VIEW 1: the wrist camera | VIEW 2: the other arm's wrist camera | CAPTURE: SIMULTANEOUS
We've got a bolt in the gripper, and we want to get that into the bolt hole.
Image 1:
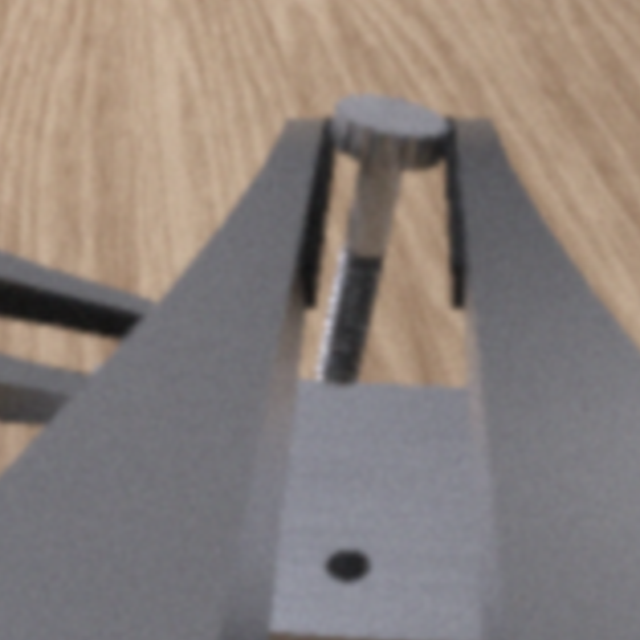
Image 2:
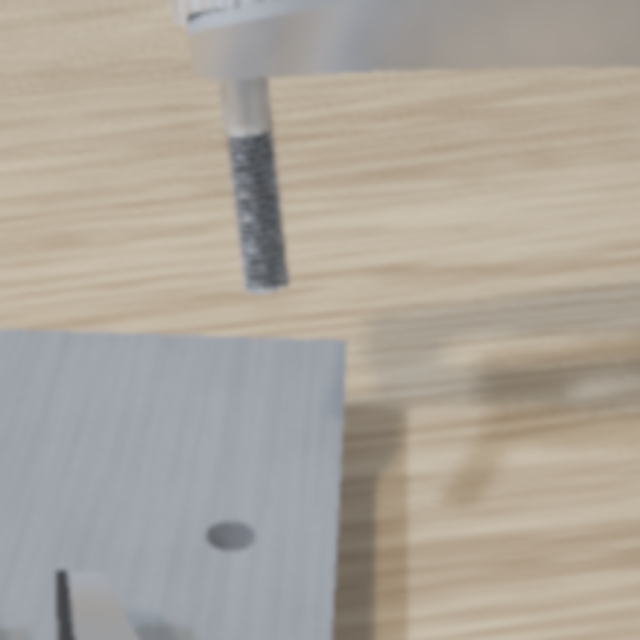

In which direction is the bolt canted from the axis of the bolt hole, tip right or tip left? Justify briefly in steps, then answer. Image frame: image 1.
Tip at (337, 376)
30 mm back along its center line: (390, 127)
If it were straight, that would be at (328, 137)
The difference has a component of 62.3 px right
At about 9.8 px/mm, that's 62.3 / 9.8 = 6.4 mm
Its rear end leans asin(6.4 / 30) = 12° that way, so its tip points left
Final answer: left
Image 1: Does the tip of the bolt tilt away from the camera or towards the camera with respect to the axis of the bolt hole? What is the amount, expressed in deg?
towards, 7 degrees
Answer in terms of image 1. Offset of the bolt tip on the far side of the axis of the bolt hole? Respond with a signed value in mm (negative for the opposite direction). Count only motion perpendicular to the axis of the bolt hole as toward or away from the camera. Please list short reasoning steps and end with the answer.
Image 1: tip at (337, 376), bolt hole at (348, 565)
Image 2: tip at (267, 286), bolt hole at (230, 535)
Let g be the gap along the axis, d the offset away from image 1's camera, and s the offset to the right in image 1
s ≈ -0.4 mm
In image 1 it looks 21.2 mm out along the axis: 0.71 g + 0.71 d = 21.2
In image 2 it looks 3.3 mm across the axis (right is positive): -1.0 d - 0.07 s = 3.3
Solving: g = 33.1 mm, d = -3.3 mm
Final answer: -3.3
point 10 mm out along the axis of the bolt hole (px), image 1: (345, 509)
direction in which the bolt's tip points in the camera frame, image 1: [-0.20, 0.93, 0.31]
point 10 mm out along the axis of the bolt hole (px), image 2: (232, 467)
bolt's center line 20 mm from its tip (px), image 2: (244, 91)
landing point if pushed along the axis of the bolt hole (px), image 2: (258, 536)
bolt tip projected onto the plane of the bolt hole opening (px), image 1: (346, 584)
